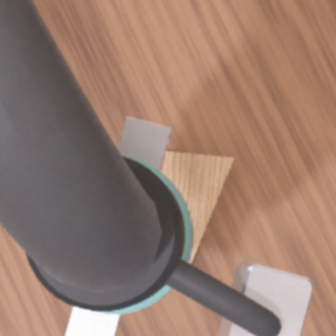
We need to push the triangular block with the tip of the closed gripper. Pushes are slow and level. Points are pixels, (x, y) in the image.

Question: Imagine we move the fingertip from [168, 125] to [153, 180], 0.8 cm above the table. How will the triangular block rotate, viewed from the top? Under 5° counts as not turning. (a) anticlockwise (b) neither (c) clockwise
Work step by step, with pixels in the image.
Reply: In the image, it goes mostly down.
The center of mass is at [191, 197].
The push's line passes left of the center of mass.
Pushing down, left of the center of mass, turns it counterclockwise.
Answer: a
